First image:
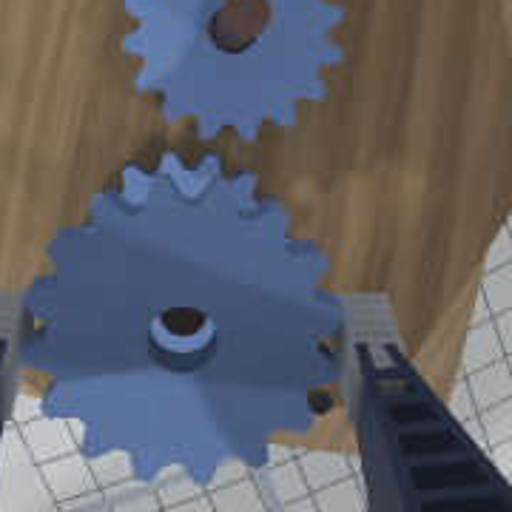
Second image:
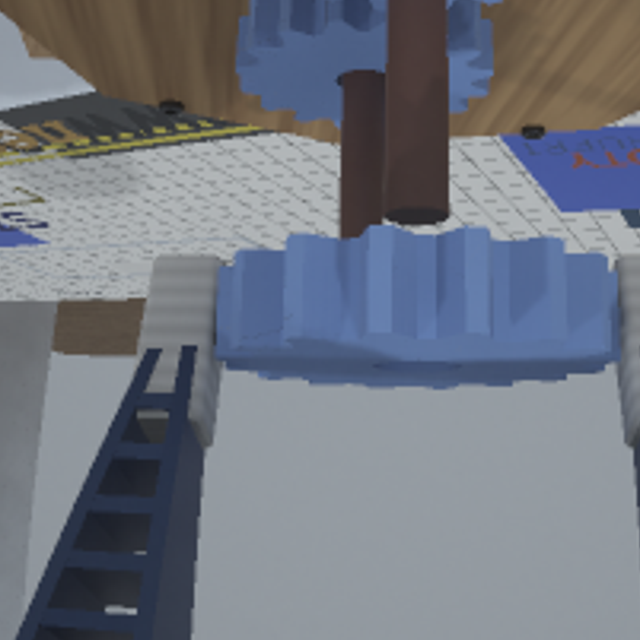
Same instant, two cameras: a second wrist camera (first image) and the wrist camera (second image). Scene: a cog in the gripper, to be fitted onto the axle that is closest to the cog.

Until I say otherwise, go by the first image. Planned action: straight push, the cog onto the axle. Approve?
Yes. It's lined up and straight, so push it straight on.
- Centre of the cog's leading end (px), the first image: (182, 321)
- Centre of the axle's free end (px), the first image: (183, 313)
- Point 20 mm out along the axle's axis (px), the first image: (182, 347)
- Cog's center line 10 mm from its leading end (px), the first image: (182, 338)
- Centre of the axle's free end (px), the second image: (417, 216)
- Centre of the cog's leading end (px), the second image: (417, 279)
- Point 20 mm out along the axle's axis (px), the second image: (416, 371)
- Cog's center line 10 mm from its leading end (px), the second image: (417, 357)
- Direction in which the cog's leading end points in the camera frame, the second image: [0.00, -0.98, 0.21]
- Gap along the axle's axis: 0.81 cm
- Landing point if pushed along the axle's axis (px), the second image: (417, 218)
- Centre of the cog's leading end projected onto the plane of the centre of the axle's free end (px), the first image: (183, 309)
